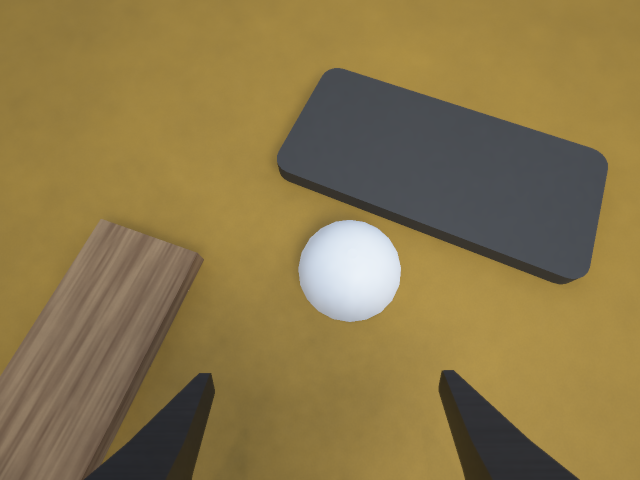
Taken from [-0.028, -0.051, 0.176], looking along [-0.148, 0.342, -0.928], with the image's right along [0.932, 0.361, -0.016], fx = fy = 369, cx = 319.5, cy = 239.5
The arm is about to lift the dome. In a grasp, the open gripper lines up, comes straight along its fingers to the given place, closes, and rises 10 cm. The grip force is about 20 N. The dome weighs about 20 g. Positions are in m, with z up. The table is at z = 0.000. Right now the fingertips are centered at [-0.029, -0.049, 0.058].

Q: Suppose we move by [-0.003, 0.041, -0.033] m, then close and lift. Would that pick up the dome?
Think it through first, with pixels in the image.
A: Open fingertips: [272, 283] and [433, 281]
Their height above the table: 0.025 m
Way in: clear.
Between the pads: nothing. They close 0.002 m short of it.
Answer: No.

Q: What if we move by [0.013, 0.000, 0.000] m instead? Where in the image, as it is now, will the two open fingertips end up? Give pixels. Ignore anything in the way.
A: [252, 398] and [483, 396]

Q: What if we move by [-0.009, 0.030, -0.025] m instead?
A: [246, 299] and [418, 296]

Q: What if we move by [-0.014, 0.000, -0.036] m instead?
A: [207, 369] and [379, 367]

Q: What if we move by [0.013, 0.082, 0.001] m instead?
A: [345, 174] and [530, 171]

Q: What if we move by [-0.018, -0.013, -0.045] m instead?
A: [191, 398] and [357, 396]
